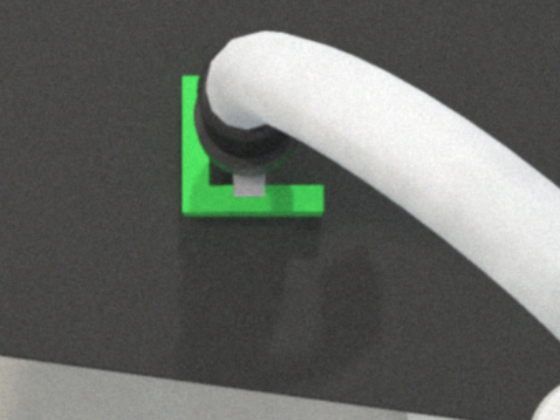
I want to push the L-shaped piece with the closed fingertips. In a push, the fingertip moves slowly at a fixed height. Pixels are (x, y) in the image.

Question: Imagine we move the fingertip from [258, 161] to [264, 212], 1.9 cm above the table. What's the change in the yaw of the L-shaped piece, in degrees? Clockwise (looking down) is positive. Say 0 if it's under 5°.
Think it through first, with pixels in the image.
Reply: In the image, it goes mostly down.
The center of mass is at [228, 171].
The push's line passes right of the center of mass.
Pushing down, right of the center of mass, turns it clockwise.
Answer: 12
